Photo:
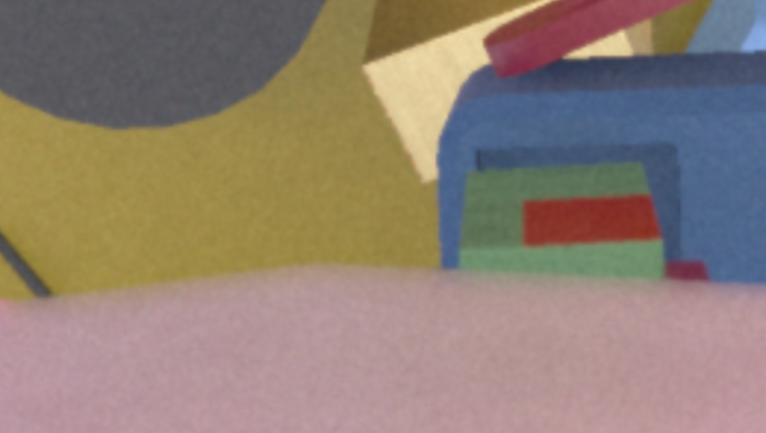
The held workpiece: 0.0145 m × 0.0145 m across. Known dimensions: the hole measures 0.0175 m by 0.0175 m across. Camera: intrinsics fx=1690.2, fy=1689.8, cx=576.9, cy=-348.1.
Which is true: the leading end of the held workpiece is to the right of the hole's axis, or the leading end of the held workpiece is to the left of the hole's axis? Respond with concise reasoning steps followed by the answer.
Leading end at [558, 253], hole at [580, 247]
Gap along the axis ≈ 7.0 mm
Pushed straight in, it lands at [561, 226]
Its miss has a component of 21.0 px left
Scale that way ≈ 11.53 px/mm
Offset = 21.0 / 11.53 = 1.8 mm
Final answer: Left

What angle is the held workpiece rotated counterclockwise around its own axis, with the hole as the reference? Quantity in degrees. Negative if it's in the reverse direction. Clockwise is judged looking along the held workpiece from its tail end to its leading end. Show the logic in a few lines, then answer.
Across its leading end, its midline runs from [470, 258] to [645, 248]
Matched to the hole, that would run from [470, 258] to [645, 248]
So it's rolled about 0°
Final answer: 0

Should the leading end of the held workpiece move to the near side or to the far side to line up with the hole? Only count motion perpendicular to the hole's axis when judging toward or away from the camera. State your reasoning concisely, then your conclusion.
Leading end at [558, 253], hole at [580, 247]
Gap along the axis ≈ 7.0 mm
Pushed straight in, it lands at [561, 226]
Its miss has a component of 18.3 px to the near side
Scale that way ≈ 11.6 px/mm
Offset = 18.3 / 11.6 = 1.6 mm
Final answer: Far side
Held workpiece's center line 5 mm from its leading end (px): [559, 274]
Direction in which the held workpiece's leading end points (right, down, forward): [-0.04, 0.02, 1.00]
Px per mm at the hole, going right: 11.5
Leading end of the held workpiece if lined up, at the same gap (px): [578, 275]
